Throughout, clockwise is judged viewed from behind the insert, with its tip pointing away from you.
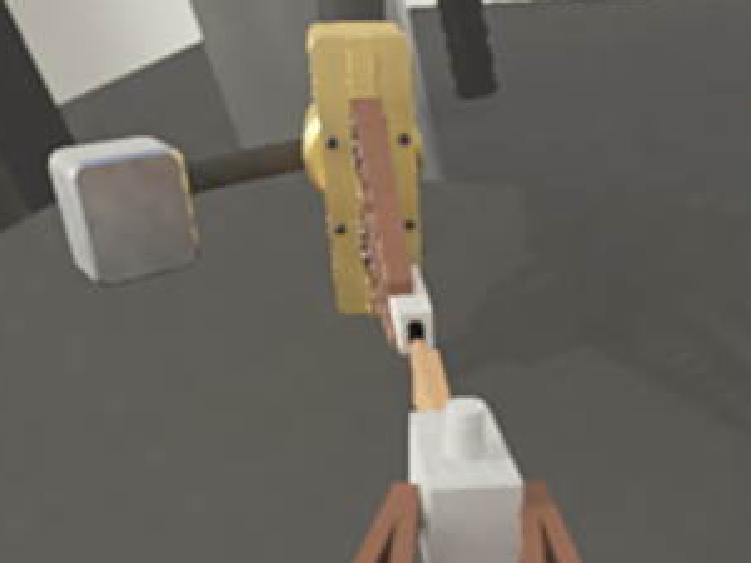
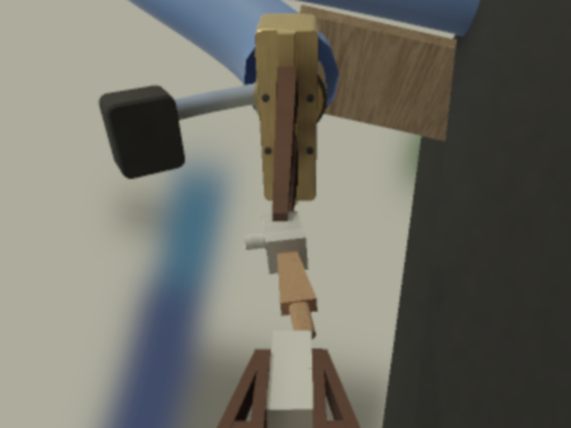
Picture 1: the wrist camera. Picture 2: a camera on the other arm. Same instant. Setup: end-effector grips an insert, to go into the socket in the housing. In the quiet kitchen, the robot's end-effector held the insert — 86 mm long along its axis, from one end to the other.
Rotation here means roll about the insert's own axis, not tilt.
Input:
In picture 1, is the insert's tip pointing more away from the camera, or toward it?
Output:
Away
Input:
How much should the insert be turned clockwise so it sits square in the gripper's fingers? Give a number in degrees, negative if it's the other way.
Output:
-2.7
